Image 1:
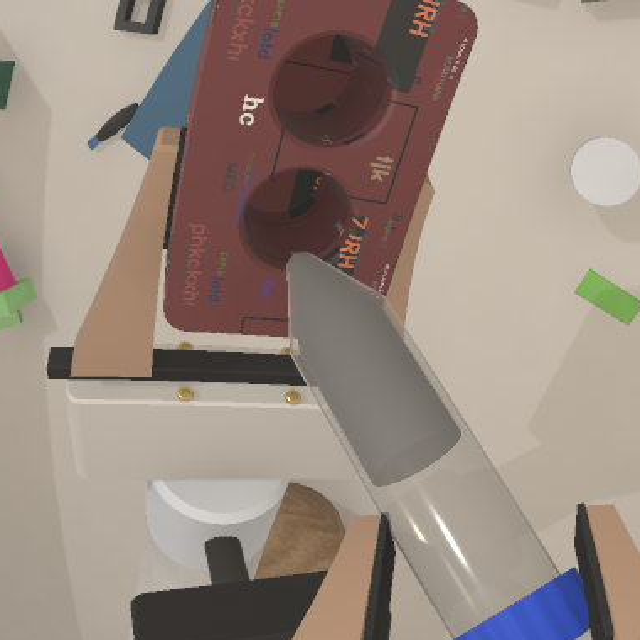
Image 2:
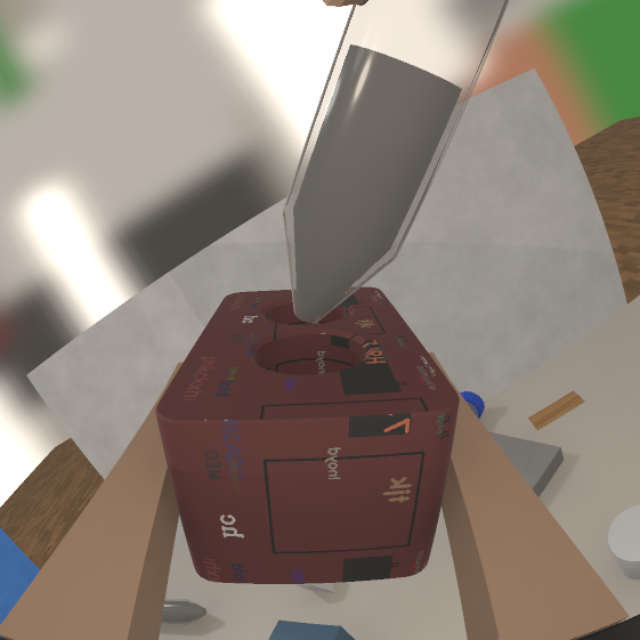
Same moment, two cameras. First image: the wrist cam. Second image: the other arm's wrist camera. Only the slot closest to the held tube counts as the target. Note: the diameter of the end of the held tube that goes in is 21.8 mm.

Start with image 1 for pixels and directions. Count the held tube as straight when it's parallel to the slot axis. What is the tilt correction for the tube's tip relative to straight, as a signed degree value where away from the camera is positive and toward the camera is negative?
+27°
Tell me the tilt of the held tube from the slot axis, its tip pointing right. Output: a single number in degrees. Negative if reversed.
-8
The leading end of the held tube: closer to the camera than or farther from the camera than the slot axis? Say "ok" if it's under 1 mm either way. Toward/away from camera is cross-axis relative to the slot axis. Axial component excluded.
farther
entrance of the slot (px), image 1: (299, 223)
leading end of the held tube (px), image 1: (299, 261)
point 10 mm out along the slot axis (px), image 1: (306, 240)
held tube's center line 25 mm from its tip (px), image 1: (352, 350)
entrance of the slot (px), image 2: (309, 348)
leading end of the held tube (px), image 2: (306, 314)
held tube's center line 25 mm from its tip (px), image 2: (352, 202)
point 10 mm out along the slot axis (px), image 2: (308, 304)
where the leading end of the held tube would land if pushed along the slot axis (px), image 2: (308, 357)
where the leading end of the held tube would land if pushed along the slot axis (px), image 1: (292, 243)
